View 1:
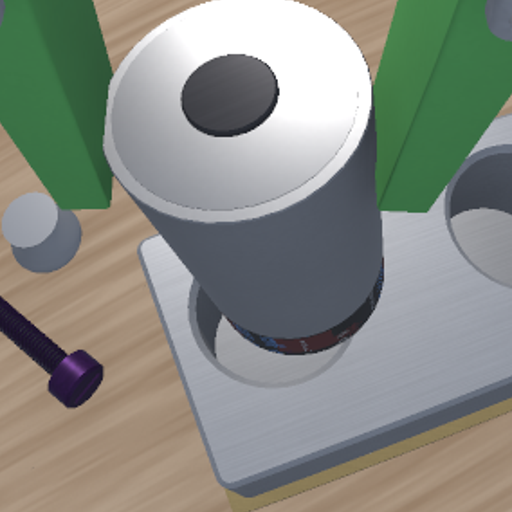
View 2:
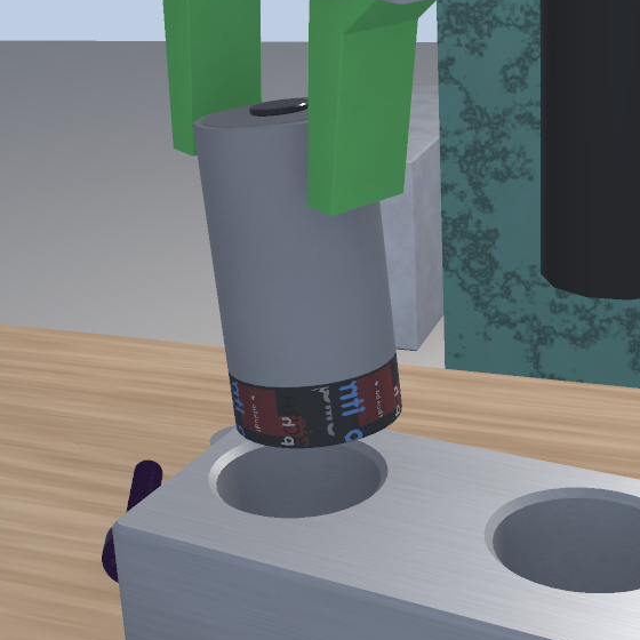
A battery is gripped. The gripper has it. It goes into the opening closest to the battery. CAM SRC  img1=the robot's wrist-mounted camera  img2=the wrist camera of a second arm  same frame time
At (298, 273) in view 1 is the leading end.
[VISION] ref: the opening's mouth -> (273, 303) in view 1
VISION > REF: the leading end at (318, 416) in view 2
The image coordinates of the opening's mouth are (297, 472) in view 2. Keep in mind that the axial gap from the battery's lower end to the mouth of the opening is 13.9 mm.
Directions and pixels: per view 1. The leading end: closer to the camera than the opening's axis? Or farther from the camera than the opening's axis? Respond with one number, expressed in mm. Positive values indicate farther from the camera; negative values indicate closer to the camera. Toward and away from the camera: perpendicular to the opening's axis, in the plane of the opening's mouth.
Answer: 1.1
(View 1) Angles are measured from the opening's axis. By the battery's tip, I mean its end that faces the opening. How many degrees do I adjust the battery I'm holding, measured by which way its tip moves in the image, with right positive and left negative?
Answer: -6°
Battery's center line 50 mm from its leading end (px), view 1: (248, 143)
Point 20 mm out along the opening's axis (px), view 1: (267, 271)
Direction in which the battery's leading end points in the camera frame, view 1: [0.22, 0.16, 0.96]
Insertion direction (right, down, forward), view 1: [0.12, 0.16, 0.98]
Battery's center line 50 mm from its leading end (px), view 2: (287, 168)
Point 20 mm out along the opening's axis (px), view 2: (291, 382)
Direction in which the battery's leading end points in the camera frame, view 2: [0.13, 0.96, 0.26]
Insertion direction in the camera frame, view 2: [0.07, 0.94, 0.34]
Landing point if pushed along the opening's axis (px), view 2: (322, 478)
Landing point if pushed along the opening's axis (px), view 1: (300, 295)
